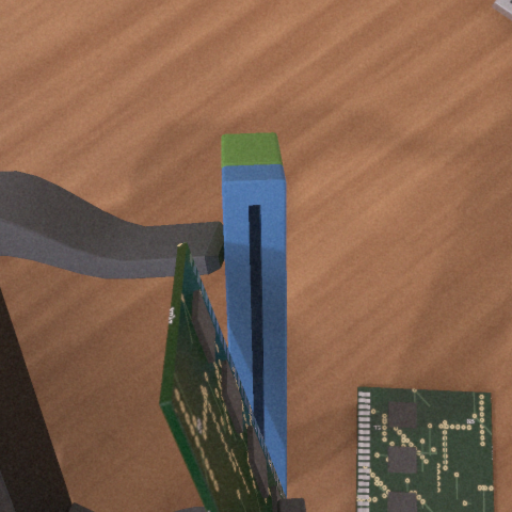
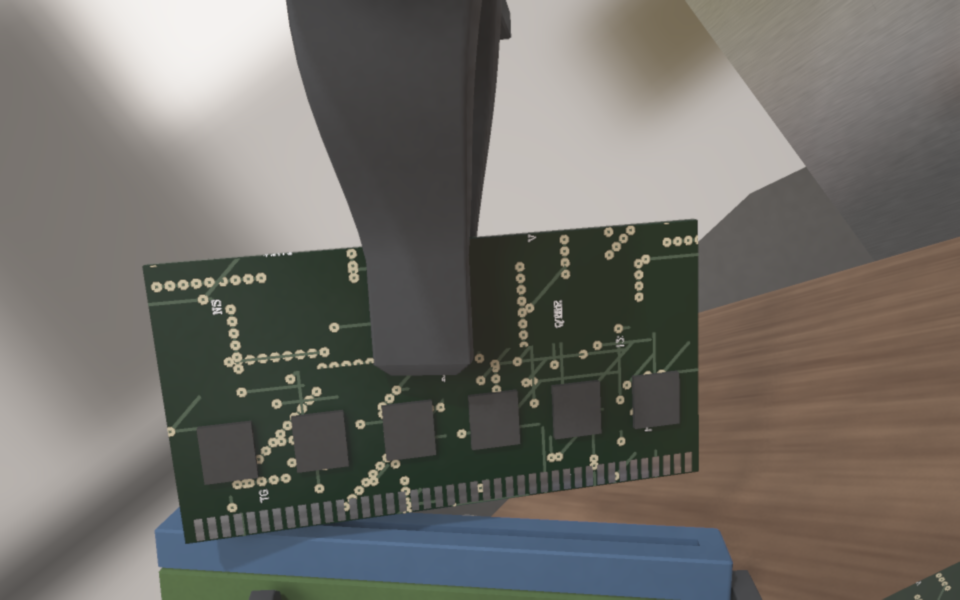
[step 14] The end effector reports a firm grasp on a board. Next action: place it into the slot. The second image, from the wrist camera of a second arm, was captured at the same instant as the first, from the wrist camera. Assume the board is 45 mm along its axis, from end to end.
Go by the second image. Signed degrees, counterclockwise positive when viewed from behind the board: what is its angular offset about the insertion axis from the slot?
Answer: +16

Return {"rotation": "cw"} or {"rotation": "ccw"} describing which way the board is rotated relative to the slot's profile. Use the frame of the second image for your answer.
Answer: {"rotation": "ccw"}

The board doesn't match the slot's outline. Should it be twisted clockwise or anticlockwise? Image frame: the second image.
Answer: clockwise

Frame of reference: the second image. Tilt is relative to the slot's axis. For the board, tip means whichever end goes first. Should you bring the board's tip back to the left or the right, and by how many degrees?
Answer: The left, 3°

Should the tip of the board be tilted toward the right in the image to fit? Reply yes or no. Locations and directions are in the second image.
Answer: no

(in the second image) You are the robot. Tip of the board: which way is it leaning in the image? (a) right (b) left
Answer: a

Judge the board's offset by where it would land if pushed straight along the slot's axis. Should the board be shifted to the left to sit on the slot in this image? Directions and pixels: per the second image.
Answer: Yes

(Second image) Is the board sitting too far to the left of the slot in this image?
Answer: No

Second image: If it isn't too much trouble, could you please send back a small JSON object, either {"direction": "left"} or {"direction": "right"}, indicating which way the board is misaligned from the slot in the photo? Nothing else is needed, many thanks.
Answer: {"direction": "right"}

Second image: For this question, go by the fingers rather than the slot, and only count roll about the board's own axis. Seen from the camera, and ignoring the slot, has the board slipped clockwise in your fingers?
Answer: No

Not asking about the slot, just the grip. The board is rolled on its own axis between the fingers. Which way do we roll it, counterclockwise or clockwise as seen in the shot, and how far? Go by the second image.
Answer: Clockwise, 16°

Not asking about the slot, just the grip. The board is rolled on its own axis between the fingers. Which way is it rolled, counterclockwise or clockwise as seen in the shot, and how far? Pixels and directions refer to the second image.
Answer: Counterclockwise, 16°

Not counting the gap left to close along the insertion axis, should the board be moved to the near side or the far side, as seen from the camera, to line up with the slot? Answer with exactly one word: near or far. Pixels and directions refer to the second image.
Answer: far

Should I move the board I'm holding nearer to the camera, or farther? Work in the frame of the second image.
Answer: I should move it farther.
